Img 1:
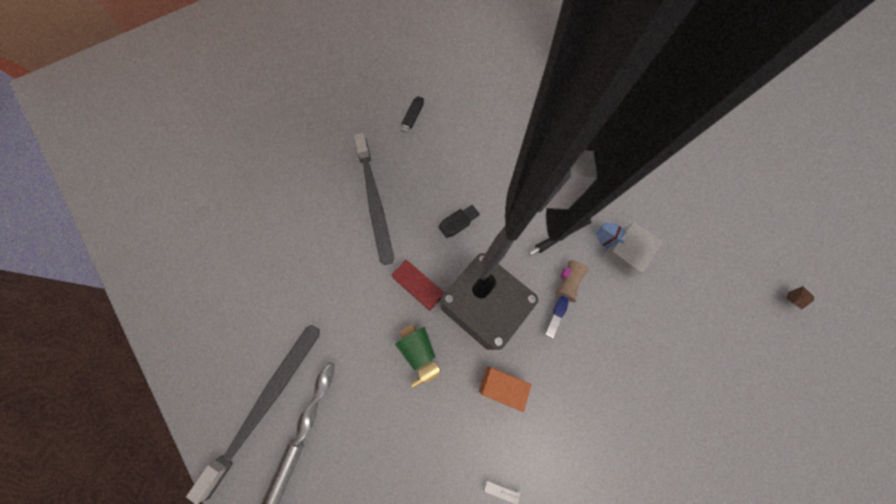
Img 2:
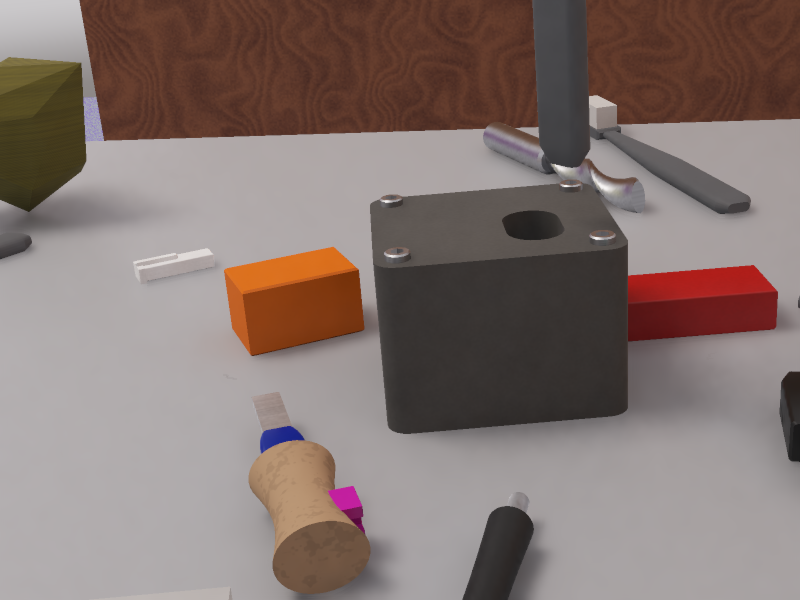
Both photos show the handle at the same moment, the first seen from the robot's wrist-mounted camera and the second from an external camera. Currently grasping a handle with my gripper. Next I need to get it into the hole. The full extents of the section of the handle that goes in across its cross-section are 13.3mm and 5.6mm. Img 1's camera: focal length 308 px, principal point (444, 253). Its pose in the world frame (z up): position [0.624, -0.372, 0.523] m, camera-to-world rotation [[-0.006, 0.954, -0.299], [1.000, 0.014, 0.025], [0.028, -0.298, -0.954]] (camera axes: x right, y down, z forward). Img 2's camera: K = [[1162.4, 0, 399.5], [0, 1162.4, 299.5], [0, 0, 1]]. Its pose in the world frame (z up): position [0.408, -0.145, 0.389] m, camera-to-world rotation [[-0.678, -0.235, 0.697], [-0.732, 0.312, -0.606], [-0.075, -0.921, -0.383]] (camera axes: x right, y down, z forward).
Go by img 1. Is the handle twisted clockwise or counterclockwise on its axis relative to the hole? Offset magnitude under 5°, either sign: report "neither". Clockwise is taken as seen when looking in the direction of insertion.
counterclockwise

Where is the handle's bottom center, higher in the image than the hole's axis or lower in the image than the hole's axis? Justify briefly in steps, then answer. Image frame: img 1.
Bottom at (482, 271), hole at (484, 285)
Gap along the axis ≈ 15.0 mm
Pushed straight in, it lands at (479, 276)
Its miss has a component of 9.5 px up in the image
Scale that way ≈ 1.32 px/mm
Offset = 9.5 / 1.32 = 7.2 mm
So: higher

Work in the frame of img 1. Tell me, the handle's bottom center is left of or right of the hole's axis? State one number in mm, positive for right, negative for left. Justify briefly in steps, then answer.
Bottom at (482, 271), hole at (484, 285)
Gap along the axis ≈ 15.0 mm
Pushed straight in, it lands at (479, 276)
Its miss has a component of 4.7 px left
Scale that way ≈ 1.34 px/mm
Offset = 4.7 / 1.34 = 3.5 mm
So: -3.5

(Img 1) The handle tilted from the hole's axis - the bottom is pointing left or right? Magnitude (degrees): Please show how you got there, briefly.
Bottom at (482, 271)
50 mm back along its center line: (498, 248)
If it were straight, that would be at (495, 249)
The difference has a component of 3.1 px right
At about 1.83 px/mm, that's 3.1 / 1.83 = 1.7 mm
Its top leans asin(1.7 / 50) = 2° that way, so its bottom points left
So: left, 2°

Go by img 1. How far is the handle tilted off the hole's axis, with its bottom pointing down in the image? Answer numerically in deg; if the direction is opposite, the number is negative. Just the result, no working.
0
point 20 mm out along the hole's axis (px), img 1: (488, 280)
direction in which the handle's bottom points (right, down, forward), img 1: [-0.06, 0.30, 0.95]
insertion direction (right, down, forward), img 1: [-0.03, 0.30, 0.95]
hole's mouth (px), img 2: (532, 224)
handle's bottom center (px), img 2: (565, 163)
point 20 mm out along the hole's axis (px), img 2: (529, 141)
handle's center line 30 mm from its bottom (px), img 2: (559, 29)
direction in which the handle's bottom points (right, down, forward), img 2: [0.10, 0.91, 0.41]
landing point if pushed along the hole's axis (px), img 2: (566, 226)

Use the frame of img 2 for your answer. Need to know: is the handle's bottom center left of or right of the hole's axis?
right
